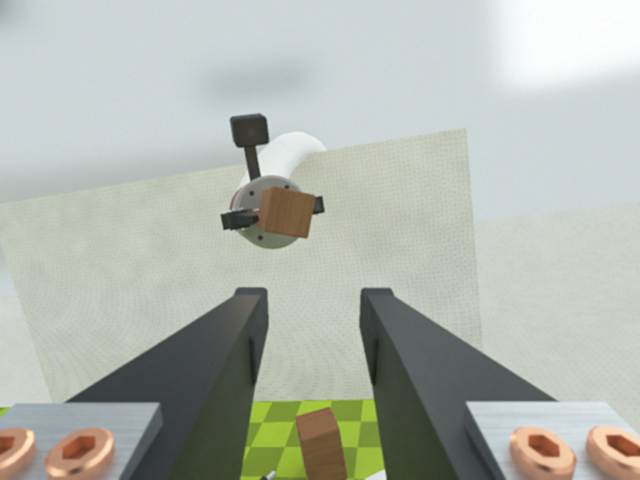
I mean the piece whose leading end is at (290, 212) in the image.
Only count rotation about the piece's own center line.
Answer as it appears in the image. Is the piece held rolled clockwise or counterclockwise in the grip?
Clockwise
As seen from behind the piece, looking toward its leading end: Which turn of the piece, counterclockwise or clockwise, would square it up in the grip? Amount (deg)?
21° clockwise
